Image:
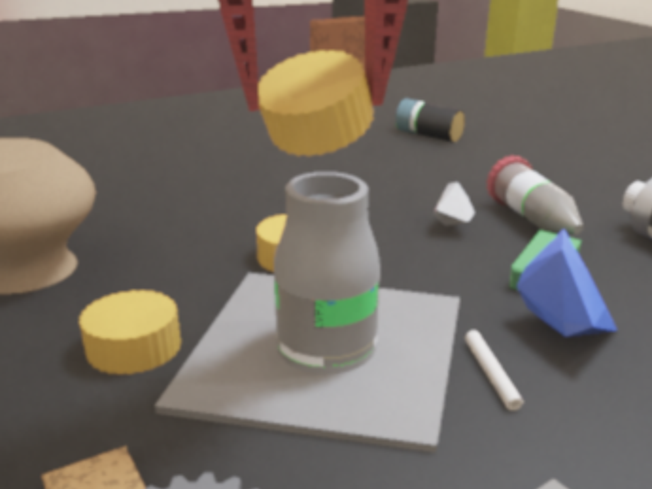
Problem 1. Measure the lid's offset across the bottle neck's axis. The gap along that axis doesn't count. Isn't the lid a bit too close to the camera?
Yes

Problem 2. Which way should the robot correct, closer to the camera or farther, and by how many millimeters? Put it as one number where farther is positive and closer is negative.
+4.1 mm

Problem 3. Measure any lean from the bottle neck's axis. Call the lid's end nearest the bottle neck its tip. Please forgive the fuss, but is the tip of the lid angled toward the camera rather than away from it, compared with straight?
No

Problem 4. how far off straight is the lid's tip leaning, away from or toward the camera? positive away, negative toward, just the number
+17°

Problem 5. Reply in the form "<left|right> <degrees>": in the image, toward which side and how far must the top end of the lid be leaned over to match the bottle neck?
right 14

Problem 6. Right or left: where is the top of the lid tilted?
left

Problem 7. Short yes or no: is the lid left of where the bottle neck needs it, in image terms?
Yes

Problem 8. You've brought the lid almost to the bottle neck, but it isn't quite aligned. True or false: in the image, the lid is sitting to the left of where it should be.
True

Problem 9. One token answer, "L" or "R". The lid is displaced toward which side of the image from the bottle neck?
L
